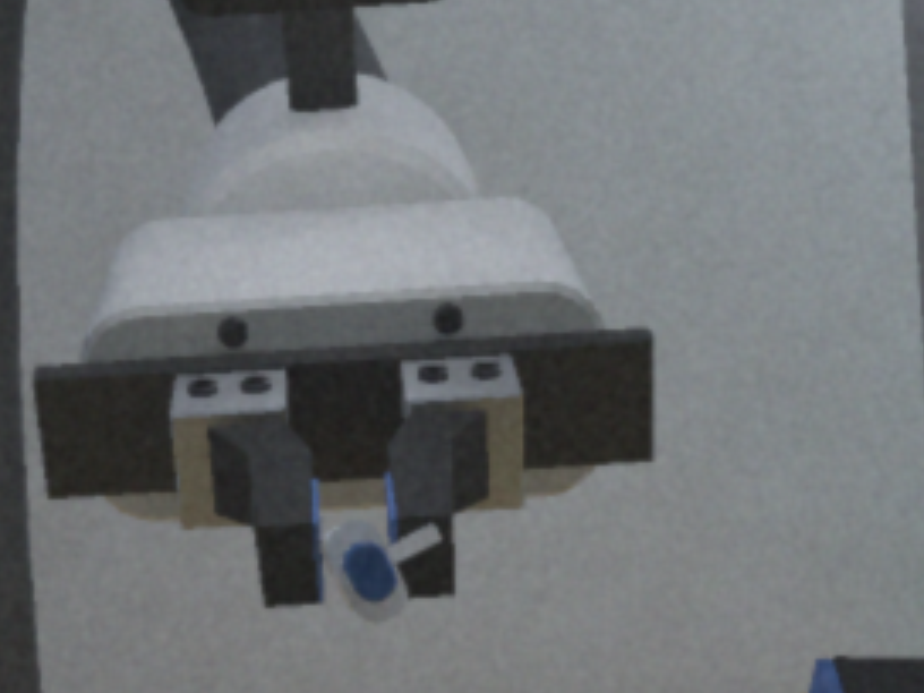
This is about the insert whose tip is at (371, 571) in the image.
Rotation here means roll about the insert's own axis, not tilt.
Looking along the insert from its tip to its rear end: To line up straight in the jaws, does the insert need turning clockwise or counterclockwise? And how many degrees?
Clockwise, 23°

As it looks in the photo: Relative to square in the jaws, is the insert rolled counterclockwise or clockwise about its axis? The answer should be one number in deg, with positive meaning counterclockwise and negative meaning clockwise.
23

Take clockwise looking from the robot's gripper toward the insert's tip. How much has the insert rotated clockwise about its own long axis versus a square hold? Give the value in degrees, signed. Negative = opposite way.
23
